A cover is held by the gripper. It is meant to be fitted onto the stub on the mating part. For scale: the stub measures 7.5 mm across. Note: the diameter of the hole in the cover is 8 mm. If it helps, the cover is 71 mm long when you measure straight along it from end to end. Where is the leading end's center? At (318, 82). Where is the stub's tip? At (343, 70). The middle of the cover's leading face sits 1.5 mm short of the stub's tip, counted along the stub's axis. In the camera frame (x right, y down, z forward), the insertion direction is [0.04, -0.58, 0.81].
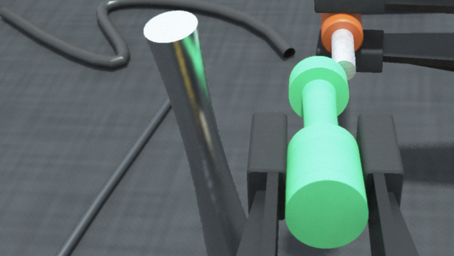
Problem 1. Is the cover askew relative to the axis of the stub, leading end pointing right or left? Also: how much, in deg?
left, 2.0°
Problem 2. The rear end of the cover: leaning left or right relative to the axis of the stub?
right
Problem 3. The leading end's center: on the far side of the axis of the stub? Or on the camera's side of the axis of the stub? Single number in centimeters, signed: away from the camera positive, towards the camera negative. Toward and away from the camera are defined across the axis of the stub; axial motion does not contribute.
0.3
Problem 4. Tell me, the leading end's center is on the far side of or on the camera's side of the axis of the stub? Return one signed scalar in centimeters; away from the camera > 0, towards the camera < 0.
0.3
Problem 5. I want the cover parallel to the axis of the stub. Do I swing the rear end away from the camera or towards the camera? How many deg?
away, 8.4°
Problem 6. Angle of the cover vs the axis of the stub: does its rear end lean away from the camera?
no
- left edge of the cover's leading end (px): (289, 83)
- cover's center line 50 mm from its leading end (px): (323, 166)
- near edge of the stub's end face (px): (343, 60)
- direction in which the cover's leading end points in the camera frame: [0.01, -0.46, 0.89]
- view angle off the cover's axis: 24.6°
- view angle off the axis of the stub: 32.0°
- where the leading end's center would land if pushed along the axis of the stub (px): (318, 80)
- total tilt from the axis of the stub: 8.7°
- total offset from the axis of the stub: 0.9 cm
